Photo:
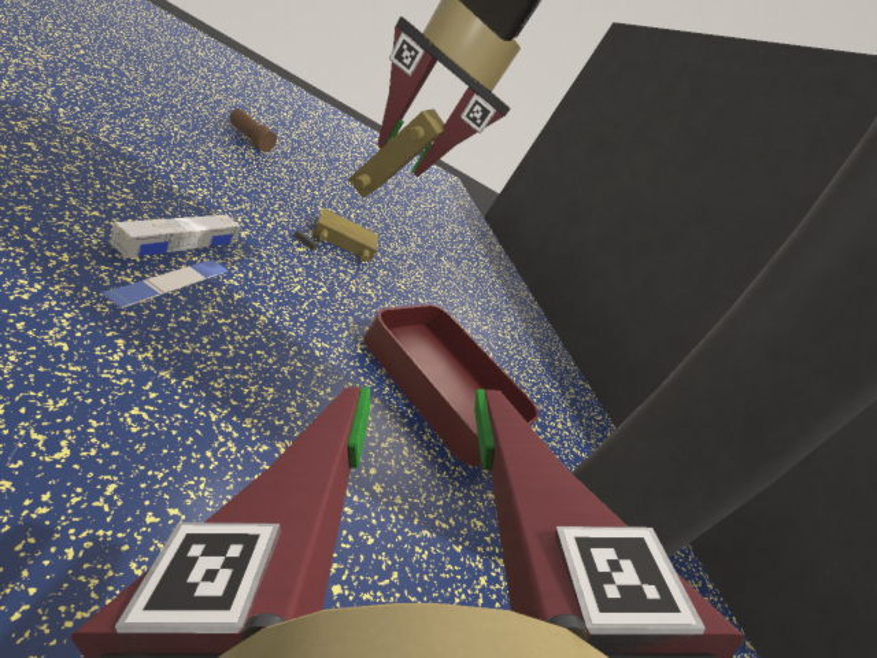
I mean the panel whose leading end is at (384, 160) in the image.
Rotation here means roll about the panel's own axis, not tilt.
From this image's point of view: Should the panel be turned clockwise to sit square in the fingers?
No
